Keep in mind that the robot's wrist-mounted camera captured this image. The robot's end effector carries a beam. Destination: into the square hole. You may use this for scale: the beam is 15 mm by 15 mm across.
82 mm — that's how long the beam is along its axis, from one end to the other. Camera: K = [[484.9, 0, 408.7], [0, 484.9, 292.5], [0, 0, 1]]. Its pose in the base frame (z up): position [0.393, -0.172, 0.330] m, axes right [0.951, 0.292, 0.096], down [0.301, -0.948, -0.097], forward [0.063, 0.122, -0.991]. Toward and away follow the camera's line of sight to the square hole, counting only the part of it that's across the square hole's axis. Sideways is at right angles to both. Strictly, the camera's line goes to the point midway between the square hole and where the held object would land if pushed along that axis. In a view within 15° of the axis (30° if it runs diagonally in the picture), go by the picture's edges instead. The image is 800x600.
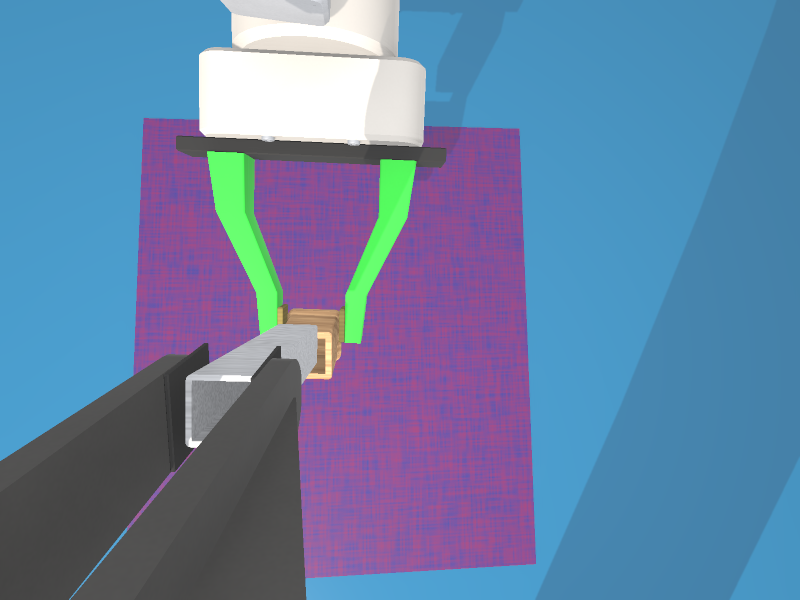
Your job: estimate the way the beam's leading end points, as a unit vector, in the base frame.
[0.00, 0.17, -0.99]
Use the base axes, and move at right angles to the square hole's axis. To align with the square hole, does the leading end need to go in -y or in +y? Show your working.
Move right ≈ 5.0 mm, along [0.99, -0.10, -0.10]
Move away from the camera ≈ 10.4 mm, along [-0.13, -0.92, -0.36]
y: 5.0 × -0.1 + 10.4 × -0.92 = -10.1 mm
Answer: -y
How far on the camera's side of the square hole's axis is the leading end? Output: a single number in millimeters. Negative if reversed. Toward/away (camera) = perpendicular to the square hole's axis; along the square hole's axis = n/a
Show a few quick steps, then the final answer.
Leading end at (297, 344), square hole at (306, 355)
Gap along the axis ≈ 16.0 mm
Pushed straight in, it lands at (304, 329)
Its miss has a component of 23.7 px toward the camera
Scale that way ≈ 2.29 px/mm
Offset = 23.7 / 2.29 = 10.3 mm
Answer: +10.3
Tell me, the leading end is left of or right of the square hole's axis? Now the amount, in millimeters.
5.0 mm left
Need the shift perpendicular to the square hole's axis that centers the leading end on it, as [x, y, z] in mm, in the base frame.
[3.6, -10.1, -4.2]
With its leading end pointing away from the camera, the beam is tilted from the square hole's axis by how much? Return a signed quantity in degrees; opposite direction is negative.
+12
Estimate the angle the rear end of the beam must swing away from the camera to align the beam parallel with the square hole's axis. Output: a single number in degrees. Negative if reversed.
+12
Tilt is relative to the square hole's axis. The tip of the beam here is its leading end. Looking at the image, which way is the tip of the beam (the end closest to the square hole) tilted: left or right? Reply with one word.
right
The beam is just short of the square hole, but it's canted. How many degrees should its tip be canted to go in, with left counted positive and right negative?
+5°
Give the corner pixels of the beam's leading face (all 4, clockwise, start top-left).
(276, 323), (317, 324), (316, 364), (276, 363)
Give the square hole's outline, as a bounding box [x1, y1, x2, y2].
[286, 337, 325, 373]
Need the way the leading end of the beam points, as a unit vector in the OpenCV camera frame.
[-0.05, -0.06, 1.00]
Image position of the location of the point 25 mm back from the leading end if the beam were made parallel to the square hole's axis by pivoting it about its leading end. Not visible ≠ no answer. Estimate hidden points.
(282, 373)
